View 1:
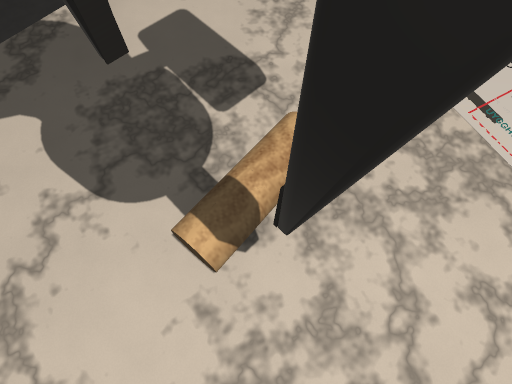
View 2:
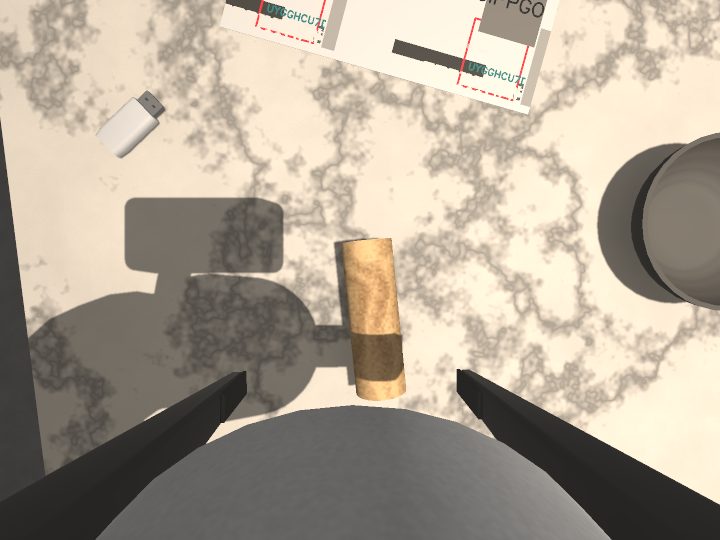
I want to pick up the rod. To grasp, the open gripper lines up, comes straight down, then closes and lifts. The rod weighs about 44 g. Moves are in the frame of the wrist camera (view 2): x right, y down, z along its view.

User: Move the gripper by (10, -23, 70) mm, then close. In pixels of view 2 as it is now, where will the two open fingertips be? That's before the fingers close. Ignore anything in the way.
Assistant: (296, 312) and (442, 311)

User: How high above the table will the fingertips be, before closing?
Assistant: 6 mm

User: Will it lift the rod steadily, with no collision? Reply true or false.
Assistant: true

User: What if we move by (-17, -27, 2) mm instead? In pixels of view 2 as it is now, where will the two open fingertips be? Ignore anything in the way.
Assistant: (211, 322) and (418, 321)

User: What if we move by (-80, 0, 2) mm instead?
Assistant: (73, 380) and (282, 378)
